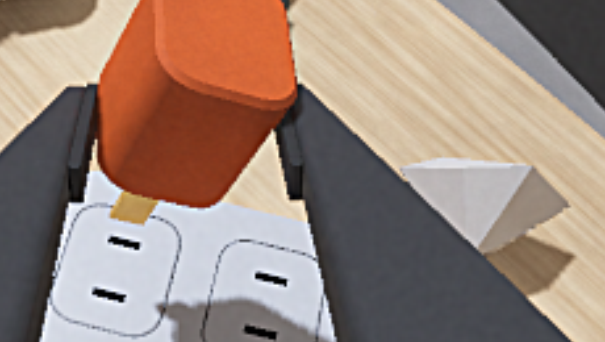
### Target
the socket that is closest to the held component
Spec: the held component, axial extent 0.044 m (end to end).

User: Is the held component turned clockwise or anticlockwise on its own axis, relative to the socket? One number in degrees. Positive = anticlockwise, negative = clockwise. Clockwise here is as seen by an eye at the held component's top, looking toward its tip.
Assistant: +13.3
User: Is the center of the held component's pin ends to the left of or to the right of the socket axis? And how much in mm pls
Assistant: 0.0 mm
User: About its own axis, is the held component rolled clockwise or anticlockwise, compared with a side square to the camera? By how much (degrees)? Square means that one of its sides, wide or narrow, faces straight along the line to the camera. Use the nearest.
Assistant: Anticlockwise, 24.6°
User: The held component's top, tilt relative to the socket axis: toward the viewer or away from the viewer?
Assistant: Away
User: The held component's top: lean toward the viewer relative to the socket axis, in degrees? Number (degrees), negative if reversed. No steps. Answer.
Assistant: -6.2
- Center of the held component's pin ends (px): (125, 191)
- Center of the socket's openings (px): (116, 268)
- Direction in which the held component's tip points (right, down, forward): [-0.39, 0.64, 0.66]
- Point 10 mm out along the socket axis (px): (119, 244)
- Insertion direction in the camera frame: [-0.11, 0.62, 0.78]
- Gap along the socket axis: 29.2 mm
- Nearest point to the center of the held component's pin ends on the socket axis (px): (125, 191)
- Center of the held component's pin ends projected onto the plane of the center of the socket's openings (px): (116, 268)
